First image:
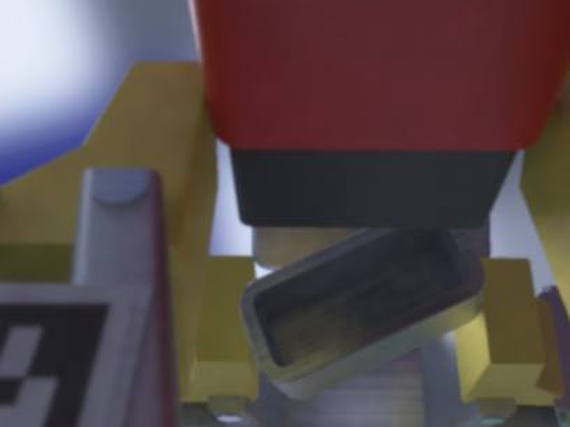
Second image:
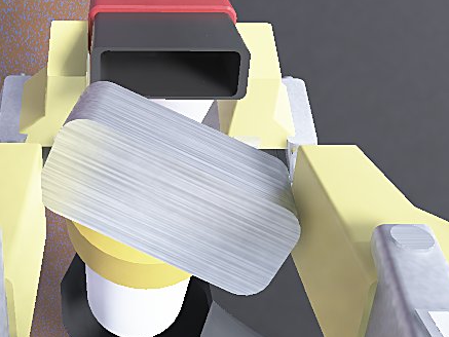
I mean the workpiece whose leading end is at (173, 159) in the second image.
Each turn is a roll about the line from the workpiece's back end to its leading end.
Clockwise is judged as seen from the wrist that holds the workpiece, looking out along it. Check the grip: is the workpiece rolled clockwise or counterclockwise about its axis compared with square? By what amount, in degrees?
Clockwise, 23 degrees

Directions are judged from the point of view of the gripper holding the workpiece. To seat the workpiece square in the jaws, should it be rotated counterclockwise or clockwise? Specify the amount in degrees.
Counterclockwise, 23 degrees
